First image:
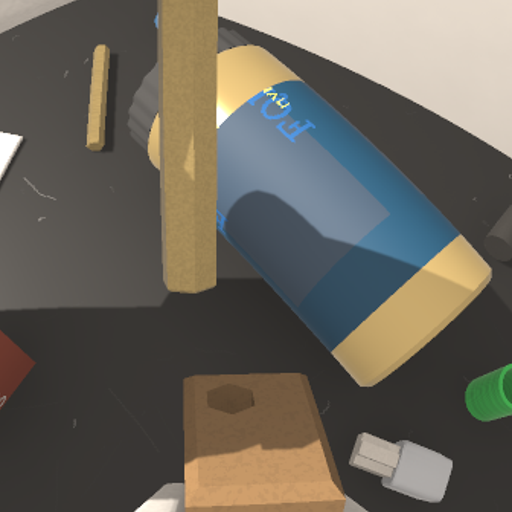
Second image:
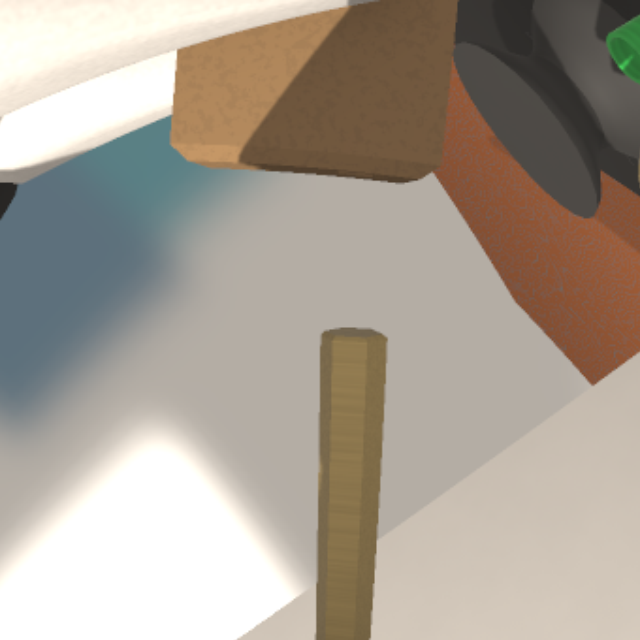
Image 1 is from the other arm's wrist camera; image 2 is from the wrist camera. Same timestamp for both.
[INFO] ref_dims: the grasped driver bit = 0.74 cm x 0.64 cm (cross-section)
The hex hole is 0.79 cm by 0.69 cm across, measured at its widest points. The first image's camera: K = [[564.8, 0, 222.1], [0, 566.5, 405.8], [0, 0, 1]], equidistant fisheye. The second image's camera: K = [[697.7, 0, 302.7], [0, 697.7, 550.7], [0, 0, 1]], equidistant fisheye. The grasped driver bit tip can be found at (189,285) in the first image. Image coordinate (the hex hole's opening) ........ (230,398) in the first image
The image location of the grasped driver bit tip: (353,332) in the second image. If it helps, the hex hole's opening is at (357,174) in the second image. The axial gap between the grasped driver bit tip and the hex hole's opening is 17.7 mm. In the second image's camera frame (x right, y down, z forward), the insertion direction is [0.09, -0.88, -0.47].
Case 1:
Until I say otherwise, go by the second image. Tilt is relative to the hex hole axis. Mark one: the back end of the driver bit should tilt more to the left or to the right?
left
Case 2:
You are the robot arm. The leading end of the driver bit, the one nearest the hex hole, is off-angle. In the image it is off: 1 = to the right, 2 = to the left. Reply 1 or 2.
2
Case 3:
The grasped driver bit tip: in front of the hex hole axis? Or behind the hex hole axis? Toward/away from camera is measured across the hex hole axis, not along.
In front
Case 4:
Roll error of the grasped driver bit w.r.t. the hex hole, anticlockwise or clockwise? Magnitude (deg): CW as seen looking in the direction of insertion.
11° anticlockwise
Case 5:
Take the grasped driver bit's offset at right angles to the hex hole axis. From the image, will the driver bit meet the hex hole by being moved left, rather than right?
Yes
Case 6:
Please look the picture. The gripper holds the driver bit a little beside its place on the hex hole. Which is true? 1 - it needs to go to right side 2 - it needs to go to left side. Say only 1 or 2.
2
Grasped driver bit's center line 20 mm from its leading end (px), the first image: (187,133)
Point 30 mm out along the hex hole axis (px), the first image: (234,197)
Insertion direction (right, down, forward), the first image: [-0.01, 0.81, 0.59]
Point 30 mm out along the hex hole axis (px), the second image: (331,420)
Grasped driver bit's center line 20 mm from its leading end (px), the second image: (348,497)
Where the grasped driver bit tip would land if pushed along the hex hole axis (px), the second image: (370,173)
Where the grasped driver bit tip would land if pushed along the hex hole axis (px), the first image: (192,395)
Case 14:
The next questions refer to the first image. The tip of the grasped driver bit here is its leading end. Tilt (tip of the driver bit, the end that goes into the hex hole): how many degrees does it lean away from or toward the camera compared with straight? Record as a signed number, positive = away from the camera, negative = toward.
-5°
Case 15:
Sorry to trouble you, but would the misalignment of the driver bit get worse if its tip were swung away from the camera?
No
